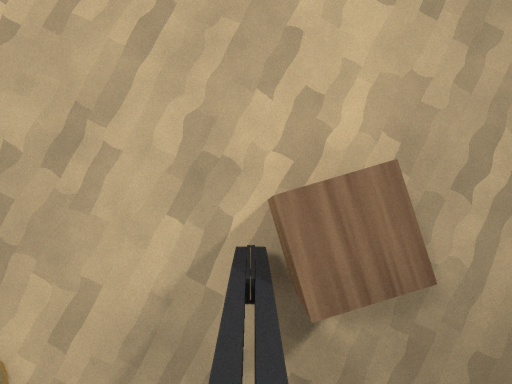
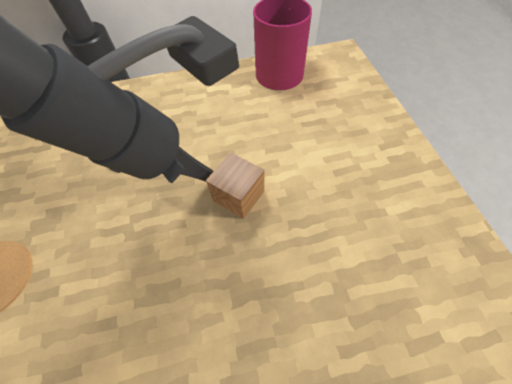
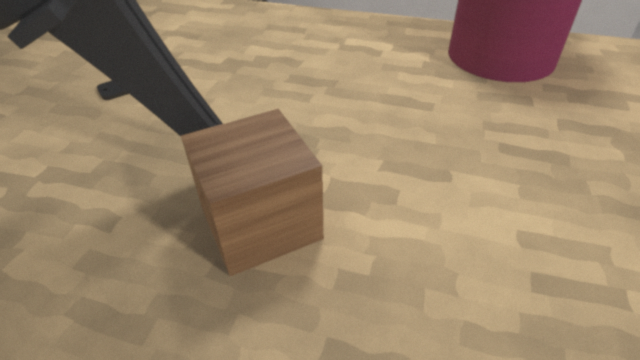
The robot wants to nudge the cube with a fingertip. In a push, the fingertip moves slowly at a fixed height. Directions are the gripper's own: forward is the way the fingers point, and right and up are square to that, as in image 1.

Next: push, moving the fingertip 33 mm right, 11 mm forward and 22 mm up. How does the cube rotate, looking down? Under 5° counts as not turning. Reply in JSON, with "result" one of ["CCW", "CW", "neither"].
{"result": "CW"}

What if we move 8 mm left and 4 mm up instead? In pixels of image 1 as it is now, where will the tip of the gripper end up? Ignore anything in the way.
(236, 249)

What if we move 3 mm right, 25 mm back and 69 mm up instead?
(260, 139)

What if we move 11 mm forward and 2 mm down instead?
(250, 249)
